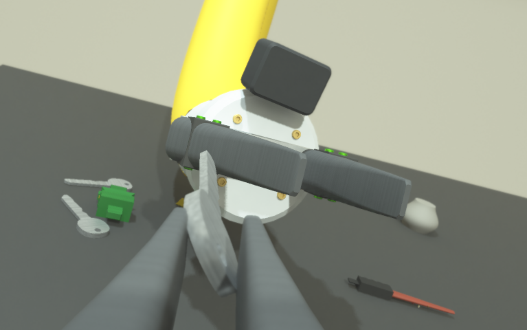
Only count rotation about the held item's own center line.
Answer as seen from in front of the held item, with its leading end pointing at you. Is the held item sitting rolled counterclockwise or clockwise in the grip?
Clockwise
